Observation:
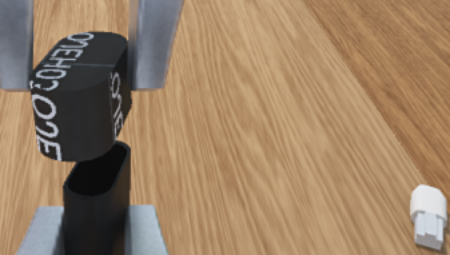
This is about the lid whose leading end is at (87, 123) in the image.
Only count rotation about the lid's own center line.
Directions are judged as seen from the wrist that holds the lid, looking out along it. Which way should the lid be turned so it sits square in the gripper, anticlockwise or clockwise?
anticlockwise

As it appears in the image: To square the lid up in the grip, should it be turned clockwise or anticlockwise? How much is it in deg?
anticlockwise, 21°

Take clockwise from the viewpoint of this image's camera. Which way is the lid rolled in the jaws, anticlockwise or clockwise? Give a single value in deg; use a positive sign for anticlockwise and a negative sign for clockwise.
-21

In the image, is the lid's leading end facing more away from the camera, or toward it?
away

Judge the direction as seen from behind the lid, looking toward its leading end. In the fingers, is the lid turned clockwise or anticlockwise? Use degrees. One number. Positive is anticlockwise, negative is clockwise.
-21
